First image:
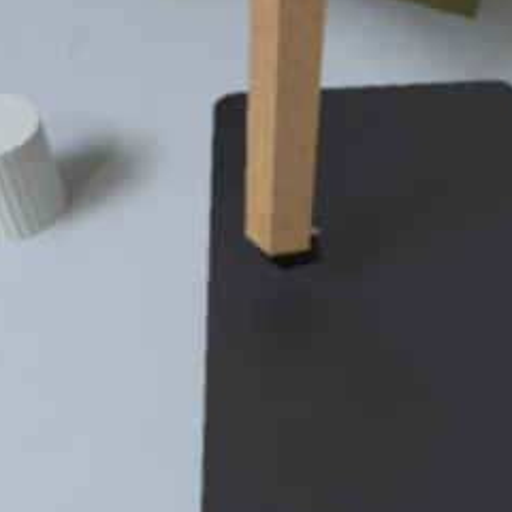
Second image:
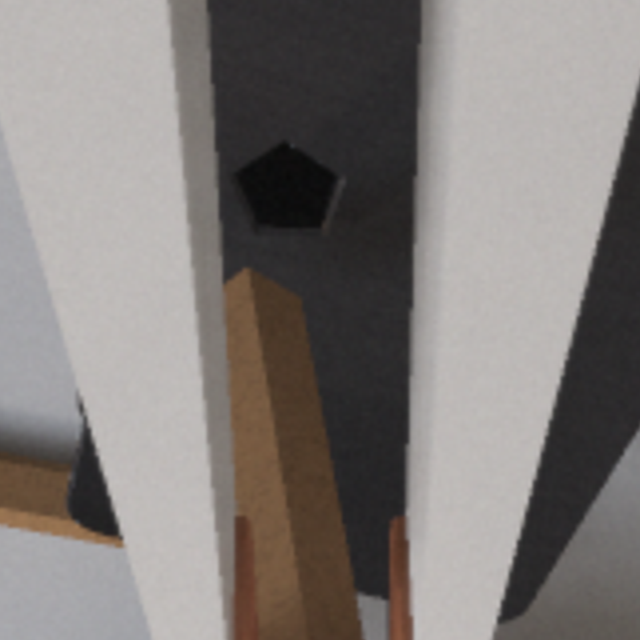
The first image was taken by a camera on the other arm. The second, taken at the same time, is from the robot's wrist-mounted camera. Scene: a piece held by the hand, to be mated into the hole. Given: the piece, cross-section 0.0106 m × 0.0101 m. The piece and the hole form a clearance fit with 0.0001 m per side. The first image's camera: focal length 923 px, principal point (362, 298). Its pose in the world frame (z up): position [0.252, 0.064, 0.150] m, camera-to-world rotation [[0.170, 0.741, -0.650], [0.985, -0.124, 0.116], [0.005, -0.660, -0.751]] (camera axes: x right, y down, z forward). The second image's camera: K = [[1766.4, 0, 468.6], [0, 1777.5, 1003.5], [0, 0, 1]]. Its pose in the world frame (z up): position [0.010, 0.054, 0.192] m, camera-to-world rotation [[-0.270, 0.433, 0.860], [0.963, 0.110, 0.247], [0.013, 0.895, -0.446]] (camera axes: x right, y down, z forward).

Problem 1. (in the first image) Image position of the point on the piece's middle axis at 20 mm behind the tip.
(285, 125)

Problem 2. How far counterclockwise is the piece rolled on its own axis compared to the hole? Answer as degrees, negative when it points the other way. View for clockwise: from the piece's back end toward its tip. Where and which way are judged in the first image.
-1

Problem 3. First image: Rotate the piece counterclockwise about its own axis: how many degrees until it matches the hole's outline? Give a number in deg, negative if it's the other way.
1

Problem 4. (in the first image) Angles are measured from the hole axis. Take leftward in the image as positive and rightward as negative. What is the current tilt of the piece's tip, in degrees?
6°

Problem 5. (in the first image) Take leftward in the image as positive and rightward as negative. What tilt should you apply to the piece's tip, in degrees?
-6°

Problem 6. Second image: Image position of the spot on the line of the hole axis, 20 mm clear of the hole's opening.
(281, 333)

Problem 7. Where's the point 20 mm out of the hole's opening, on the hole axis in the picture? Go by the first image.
(285, 158)

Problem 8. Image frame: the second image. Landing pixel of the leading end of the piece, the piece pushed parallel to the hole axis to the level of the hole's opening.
(254, 246)

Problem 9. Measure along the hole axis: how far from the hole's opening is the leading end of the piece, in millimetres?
10.2 mm

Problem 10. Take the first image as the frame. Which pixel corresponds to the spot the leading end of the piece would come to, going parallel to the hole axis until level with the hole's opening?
(284, 278)

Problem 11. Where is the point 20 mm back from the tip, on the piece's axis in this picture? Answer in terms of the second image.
(270, 439)

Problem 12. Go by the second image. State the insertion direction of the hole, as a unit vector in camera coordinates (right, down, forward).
[-0.01, -0.89, 0.45]

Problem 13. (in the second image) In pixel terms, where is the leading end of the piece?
(250, 314)

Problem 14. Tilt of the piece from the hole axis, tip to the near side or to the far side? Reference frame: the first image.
near side

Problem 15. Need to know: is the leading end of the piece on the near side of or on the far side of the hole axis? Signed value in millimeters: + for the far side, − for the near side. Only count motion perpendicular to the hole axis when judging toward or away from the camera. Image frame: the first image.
-7.5

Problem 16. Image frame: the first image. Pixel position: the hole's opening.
(291, 246)

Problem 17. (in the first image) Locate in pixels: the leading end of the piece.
(280, 236)

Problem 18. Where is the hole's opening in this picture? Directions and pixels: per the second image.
(287, 194)
